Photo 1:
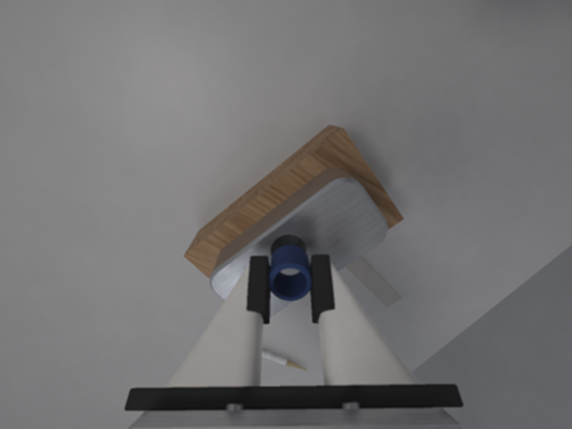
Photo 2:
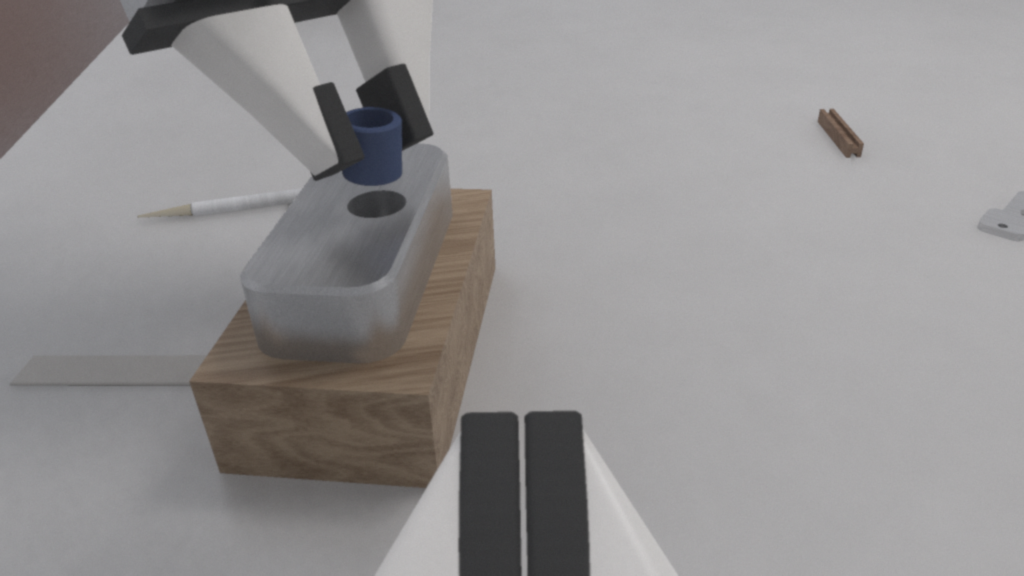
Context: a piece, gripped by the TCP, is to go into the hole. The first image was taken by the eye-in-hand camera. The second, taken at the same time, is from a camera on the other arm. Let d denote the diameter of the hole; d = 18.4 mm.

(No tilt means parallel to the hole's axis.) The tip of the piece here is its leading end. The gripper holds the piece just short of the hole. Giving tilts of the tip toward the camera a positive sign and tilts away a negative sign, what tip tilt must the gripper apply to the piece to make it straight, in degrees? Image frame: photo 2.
+2°
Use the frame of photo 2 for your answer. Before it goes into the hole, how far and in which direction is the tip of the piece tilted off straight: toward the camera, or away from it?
2° away from the camera
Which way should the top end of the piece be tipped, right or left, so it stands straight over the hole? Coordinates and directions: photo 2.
It should be tipped left.
